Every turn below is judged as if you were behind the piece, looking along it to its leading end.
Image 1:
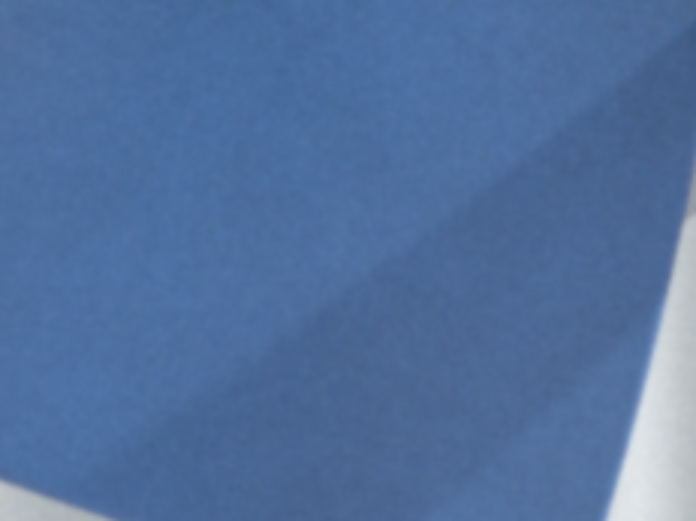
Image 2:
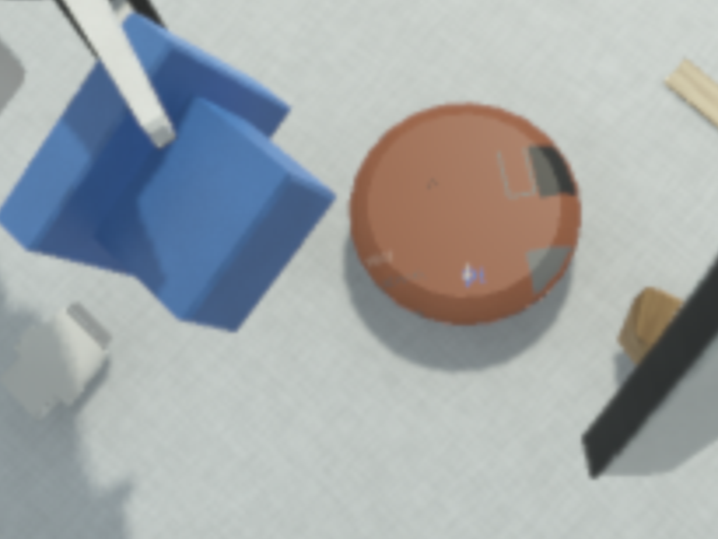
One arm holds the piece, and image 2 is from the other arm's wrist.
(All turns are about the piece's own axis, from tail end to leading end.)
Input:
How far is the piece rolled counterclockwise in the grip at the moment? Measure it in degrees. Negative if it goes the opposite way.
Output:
-19.0
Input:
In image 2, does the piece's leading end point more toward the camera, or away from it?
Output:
Toward
